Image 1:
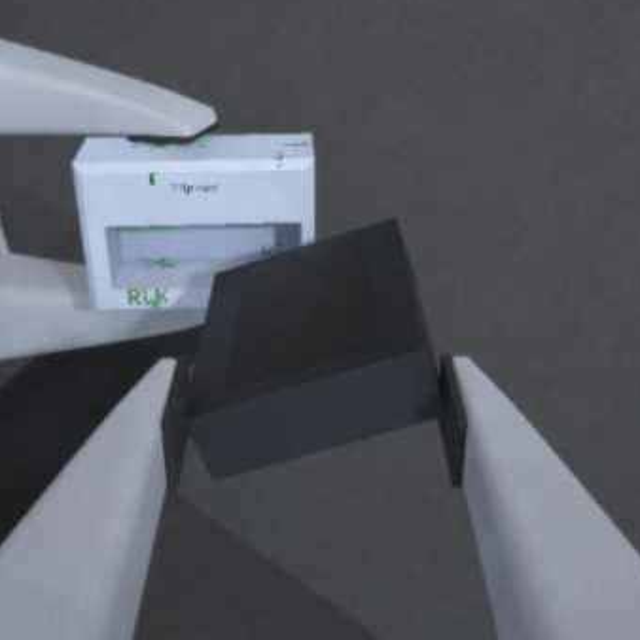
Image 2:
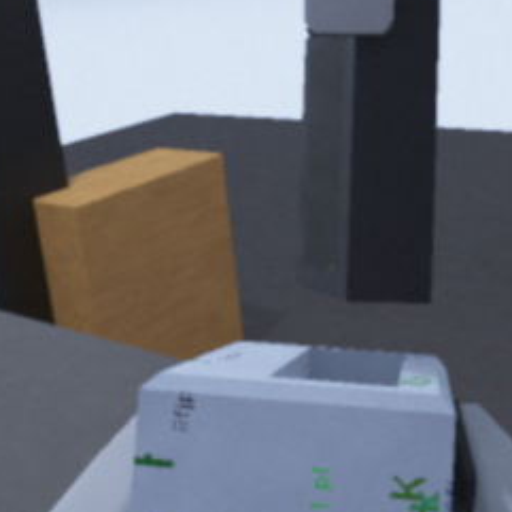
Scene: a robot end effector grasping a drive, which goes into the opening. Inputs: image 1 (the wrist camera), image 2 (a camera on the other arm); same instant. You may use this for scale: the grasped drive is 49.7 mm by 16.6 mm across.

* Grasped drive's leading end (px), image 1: [314, 271]
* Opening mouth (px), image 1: [205, 256]
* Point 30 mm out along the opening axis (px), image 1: [196, 317]
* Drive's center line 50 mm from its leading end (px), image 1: [315, 390]
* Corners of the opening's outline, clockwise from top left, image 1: [104, 226], [301, 222], [302, 284], [112, 290]
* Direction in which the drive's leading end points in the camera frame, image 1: [-0.02, -0.39, 0.92]
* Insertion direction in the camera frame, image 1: [-0.06, -0.41, 0.91]
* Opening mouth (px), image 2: [346, 363]
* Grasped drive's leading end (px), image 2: [355, 292]
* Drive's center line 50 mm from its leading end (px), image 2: [363, 59]
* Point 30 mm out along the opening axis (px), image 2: [356, 198]
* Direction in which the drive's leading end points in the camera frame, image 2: [-0.04, 1.00, -0.02]
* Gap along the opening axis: 12.0 mm
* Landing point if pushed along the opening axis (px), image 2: [352, 349]
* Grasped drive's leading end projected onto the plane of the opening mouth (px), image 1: [312, 249]
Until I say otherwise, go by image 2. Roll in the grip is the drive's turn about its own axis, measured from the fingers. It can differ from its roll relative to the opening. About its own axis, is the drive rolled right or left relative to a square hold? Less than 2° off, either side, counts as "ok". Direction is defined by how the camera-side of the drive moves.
Right
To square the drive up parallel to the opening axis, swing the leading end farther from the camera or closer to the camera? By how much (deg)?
Closer, 2°
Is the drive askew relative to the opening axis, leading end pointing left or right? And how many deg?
Right, 1°
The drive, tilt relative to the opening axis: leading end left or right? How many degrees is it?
Right, 1°
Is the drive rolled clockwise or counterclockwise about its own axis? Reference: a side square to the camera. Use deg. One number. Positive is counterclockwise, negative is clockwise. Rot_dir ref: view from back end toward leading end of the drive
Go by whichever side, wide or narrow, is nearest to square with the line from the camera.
15
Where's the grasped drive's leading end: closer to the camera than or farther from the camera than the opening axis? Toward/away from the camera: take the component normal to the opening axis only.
Farther
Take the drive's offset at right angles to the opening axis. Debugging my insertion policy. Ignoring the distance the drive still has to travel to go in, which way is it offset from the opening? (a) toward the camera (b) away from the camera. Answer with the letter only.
b
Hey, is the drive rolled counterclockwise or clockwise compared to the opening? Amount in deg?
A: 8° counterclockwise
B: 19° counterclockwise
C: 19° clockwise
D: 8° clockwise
B
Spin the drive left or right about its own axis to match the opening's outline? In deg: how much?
Left, 19°
